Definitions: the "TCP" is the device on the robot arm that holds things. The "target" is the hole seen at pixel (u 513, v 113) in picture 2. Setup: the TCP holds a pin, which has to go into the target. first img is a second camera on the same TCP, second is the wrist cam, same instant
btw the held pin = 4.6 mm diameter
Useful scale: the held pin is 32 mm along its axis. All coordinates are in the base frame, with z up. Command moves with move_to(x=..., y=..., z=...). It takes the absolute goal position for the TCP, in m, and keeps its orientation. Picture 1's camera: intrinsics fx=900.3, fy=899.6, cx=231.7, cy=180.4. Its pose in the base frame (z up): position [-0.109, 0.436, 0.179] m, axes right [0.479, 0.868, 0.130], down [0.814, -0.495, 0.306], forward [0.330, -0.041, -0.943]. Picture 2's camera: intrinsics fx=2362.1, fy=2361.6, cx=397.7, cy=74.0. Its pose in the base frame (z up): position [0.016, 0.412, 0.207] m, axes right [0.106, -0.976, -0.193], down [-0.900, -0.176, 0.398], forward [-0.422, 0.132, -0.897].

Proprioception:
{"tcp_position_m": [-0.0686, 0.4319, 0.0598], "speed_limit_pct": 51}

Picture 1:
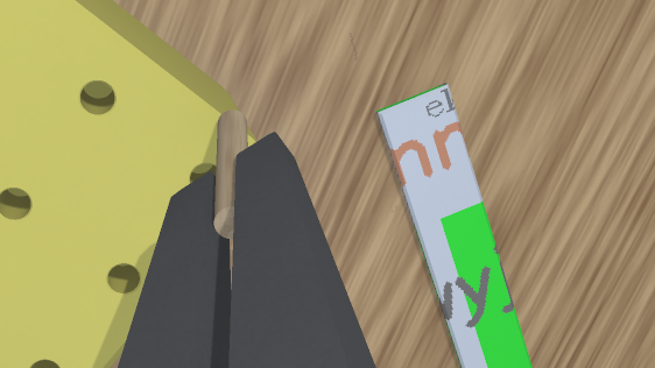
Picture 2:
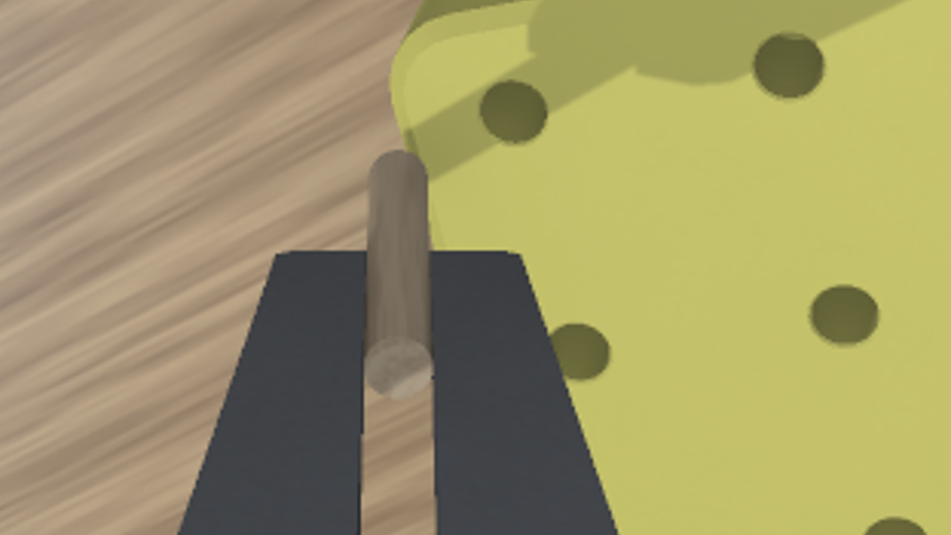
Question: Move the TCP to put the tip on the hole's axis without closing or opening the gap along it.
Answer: move_to(x=-0.0621, y=0.4237, z=0.0598)
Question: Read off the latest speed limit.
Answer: 51%
